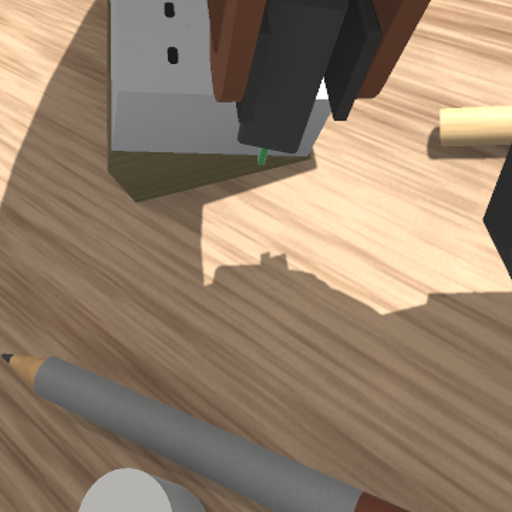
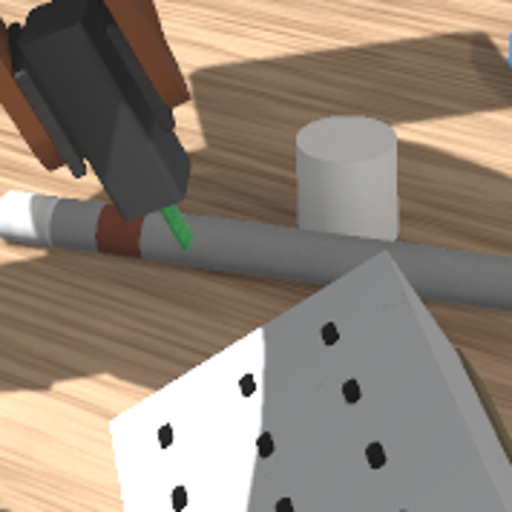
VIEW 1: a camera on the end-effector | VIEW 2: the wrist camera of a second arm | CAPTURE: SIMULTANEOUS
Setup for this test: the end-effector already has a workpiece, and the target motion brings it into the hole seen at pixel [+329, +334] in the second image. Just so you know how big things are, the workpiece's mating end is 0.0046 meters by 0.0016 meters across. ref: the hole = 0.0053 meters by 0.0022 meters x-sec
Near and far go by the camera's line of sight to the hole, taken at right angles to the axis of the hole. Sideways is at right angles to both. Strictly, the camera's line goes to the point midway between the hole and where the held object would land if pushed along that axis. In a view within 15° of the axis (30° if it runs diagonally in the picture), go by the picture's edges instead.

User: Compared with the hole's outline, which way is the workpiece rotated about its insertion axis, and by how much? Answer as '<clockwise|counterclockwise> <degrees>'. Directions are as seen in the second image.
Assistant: clockwise 16
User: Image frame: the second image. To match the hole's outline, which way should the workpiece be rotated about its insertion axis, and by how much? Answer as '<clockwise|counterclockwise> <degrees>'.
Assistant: counterclockwise 16
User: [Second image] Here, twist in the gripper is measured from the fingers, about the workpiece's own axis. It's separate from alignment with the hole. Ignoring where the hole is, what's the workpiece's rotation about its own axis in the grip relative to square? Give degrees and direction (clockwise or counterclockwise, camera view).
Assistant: 16° clockwise
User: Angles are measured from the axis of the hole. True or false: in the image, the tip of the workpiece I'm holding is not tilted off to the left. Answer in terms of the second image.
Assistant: False
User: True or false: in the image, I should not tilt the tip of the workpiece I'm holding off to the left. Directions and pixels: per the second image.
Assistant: True
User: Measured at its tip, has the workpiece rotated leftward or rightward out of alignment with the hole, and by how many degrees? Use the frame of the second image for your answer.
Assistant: Leftward, 5°
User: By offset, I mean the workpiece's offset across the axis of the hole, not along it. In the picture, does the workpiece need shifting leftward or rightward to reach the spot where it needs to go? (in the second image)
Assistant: It needs shifting rightward.
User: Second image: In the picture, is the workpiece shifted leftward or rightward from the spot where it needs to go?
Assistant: It's shifted leftward.
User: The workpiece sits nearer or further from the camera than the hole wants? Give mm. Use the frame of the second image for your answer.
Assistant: Further, 35.0 mm.
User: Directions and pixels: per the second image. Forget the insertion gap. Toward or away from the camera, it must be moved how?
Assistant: Toward the camera
